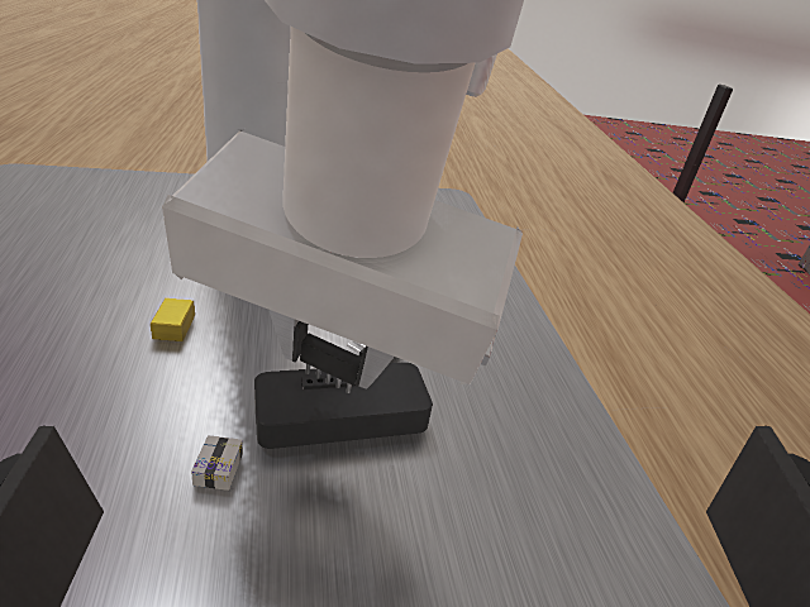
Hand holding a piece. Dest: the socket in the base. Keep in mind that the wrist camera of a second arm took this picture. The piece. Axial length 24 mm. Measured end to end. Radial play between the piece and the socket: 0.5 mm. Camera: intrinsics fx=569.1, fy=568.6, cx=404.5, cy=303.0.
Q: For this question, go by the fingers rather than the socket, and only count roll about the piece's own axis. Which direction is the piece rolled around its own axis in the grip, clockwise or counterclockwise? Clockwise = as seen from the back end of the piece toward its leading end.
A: Clockwise

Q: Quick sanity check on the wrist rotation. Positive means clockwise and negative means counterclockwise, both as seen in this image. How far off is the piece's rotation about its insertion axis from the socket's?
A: 35°

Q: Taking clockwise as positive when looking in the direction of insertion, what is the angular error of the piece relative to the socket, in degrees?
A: 35°

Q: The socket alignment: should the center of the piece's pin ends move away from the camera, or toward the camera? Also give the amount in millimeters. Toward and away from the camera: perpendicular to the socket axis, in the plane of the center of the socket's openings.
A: Away, 16 mm

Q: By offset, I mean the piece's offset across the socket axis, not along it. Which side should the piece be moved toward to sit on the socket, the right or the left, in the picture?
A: right

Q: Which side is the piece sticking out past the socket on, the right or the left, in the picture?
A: left

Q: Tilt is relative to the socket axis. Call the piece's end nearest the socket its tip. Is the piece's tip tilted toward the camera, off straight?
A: No.

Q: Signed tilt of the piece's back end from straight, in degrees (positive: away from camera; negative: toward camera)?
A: -15°

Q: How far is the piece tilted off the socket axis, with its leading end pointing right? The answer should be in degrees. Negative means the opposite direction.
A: -3

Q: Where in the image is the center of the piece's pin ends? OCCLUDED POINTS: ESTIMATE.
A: (327, 381)

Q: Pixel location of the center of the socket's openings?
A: (330, 379)

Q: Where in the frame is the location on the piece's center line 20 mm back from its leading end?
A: (332, 355)

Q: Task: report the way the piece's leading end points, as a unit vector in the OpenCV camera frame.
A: [-0.19, 0.65, 0.73]

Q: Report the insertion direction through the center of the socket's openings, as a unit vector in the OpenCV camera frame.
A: [-0.13, 0.82, 0.55]

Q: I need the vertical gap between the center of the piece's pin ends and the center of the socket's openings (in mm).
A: 13 mm

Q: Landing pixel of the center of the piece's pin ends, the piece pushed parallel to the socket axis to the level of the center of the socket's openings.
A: (326, 403)
